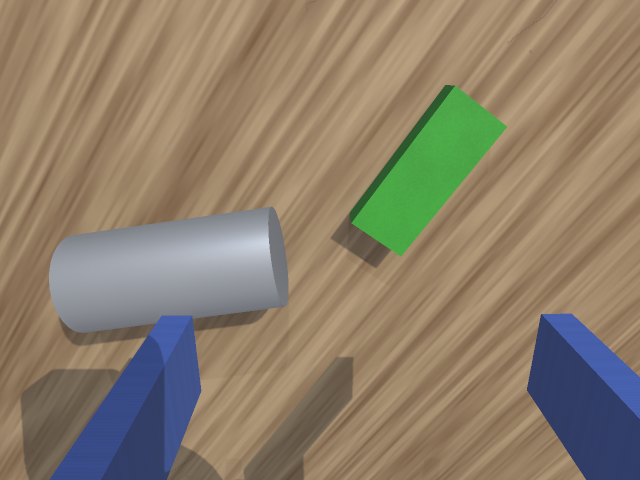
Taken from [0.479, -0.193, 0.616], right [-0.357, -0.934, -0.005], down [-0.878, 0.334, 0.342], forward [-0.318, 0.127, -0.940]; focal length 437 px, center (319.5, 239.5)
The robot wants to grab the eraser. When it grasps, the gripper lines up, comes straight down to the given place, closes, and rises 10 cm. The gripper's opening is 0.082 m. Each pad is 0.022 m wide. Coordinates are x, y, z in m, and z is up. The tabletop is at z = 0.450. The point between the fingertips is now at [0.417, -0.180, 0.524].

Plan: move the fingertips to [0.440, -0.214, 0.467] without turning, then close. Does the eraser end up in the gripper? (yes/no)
no

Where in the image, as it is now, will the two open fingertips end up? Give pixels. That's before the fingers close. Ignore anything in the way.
[302, 170] and [541, 169]

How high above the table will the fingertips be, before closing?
0.017 m

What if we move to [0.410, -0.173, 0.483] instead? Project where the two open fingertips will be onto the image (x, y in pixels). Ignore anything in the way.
[220, 303] and [459, 302]

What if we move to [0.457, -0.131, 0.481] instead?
[44, 220] and [296, 218]
